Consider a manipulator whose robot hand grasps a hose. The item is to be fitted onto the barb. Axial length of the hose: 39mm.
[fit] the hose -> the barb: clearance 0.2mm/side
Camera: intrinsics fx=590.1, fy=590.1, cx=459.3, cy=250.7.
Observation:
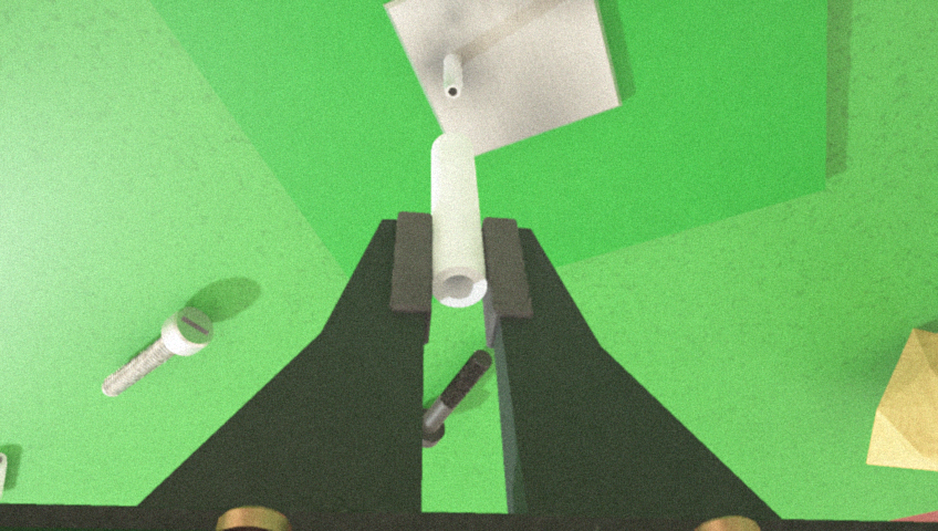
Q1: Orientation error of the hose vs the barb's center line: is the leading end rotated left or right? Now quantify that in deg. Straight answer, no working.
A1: left, 1.3 deg

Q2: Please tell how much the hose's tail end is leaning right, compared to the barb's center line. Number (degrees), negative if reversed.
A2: +1.3

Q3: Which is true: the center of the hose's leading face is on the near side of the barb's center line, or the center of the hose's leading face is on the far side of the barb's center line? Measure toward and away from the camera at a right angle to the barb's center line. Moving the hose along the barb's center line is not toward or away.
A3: far side

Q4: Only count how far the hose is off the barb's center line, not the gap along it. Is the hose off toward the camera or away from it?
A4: away

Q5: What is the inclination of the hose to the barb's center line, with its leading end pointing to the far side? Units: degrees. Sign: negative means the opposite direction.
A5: +1.3

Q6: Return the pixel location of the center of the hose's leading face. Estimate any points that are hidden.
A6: (452, 149)

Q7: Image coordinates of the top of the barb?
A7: (452, 91)

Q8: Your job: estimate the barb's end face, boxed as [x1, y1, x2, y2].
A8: [445, 84, 460, 98]

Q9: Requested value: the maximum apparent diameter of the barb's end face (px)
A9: 15 px

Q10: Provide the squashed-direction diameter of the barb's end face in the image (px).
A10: 14 px

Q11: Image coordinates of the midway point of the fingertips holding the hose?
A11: (455, 232)

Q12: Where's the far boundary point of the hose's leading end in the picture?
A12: (452, 167)

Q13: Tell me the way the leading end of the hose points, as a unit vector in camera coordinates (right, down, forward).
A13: [-0.03, -0.63, 0.77]

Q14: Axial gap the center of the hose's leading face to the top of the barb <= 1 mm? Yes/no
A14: no

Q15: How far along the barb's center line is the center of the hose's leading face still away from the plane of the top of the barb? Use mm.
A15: 22.2 mm

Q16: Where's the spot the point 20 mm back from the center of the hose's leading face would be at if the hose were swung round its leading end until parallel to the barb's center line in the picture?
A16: (452, 212)

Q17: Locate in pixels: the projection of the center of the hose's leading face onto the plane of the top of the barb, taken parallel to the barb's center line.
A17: (452, 98)
